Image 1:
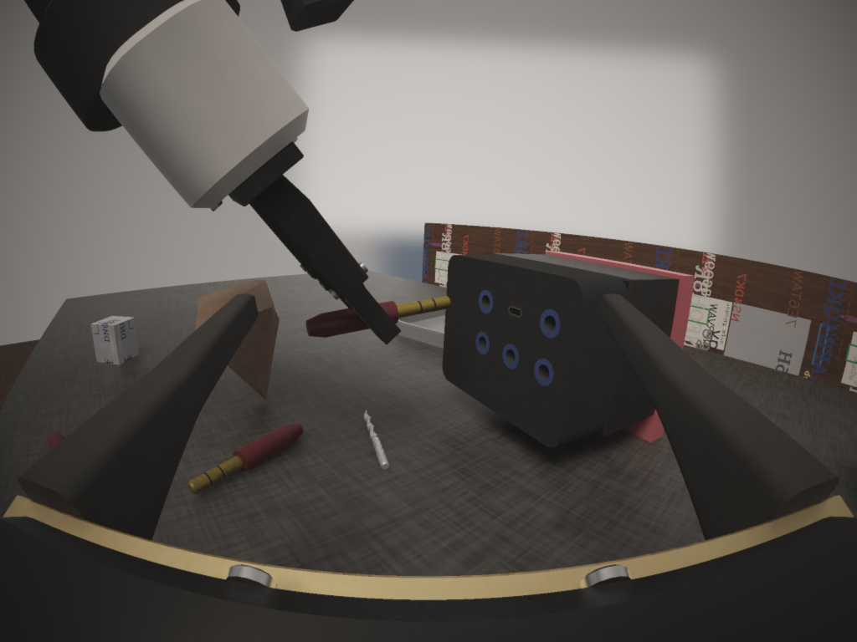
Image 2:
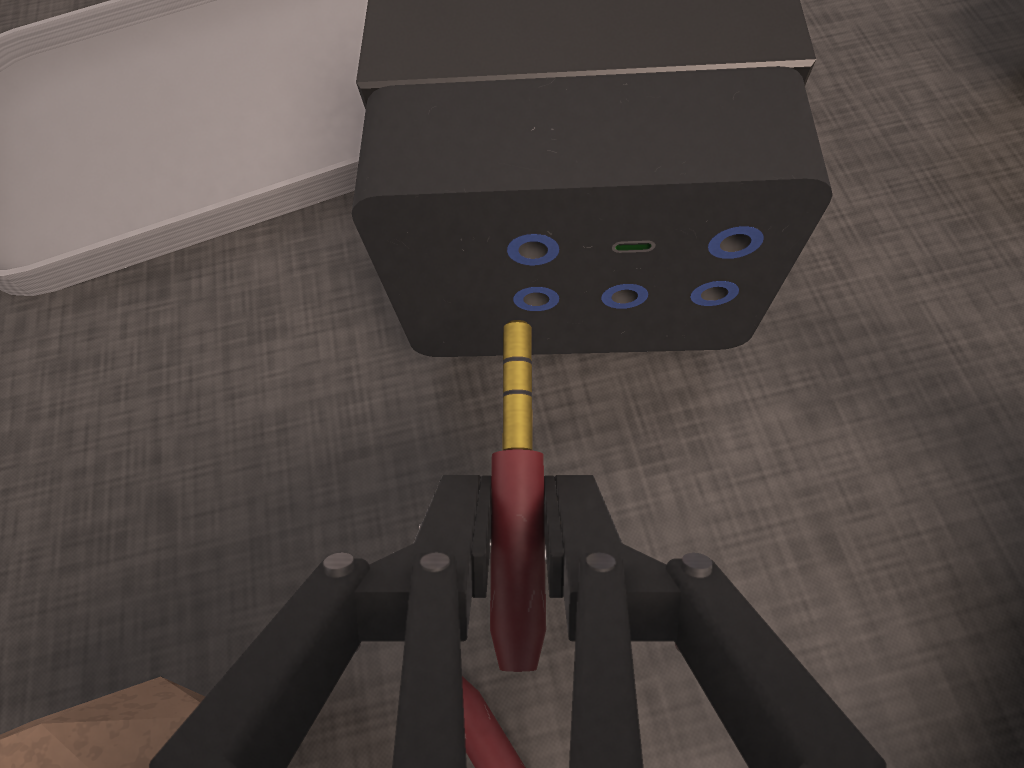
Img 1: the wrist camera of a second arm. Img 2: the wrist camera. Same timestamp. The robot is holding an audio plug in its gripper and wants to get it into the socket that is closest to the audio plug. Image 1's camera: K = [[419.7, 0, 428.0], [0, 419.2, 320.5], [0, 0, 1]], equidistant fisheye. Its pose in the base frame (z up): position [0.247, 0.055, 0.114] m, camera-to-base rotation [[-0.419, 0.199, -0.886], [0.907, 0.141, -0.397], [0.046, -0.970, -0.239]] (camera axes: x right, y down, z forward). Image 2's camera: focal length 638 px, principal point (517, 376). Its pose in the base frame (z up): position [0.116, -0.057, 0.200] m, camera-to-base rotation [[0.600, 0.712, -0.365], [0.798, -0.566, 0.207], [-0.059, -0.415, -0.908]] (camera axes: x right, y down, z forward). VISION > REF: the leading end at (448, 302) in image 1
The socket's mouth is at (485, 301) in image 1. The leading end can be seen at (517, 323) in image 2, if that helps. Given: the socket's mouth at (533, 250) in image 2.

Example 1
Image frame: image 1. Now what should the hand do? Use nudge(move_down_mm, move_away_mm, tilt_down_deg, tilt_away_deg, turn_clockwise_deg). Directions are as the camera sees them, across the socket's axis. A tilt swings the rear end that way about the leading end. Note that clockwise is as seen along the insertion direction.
nudge(1.0, -3.6, -6, -2, 0)
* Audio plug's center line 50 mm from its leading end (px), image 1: (353, 319)
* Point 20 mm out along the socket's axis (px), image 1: (453, 303)
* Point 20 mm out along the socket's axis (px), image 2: (534, 323)
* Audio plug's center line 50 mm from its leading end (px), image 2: (517, 553)
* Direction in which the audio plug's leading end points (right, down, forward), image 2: [0.00, -0.95, 0.32]
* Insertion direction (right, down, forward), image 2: [0.00, -0.91, 0.42]
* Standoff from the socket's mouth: 20.1 mm
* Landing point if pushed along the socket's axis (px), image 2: (517, 250)
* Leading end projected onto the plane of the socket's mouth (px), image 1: (481, 300)
